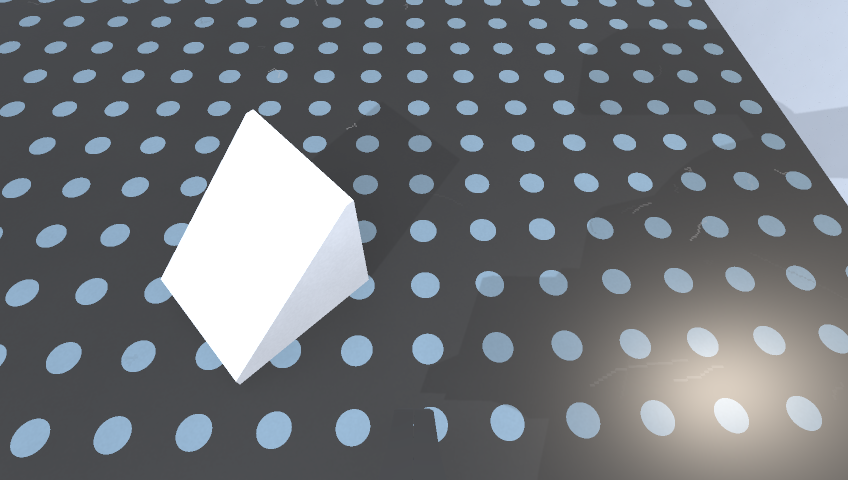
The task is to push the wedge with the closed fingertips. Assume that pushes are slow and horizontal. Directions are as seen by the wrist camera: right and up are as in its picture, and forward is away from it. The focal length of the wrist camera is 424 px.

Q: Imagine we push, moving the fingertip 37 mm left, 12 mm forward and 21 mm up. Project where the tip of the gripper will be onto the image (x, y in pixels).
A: [269, 315]

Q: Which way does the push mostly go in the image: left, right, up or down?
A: left

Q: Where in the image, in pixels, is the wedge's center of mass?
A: [273, 245]

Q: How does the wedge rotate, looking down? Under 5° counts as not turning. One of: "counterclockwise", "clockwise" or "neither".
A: clockwise
